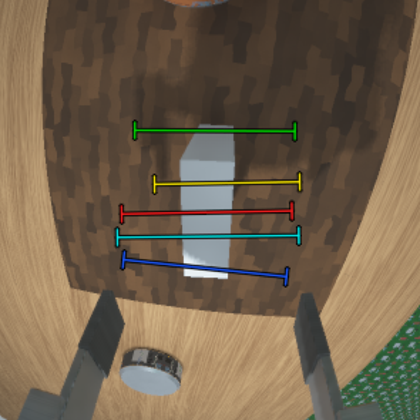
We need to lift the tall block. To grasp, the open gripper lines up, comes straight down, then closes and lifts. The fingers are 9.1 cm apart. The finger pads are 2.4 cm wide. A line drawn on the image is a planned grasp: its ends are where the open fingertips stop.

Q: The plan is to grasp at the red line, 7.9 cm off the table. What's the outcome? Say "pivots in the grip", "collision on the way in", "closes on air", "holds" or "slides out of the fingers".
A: holds
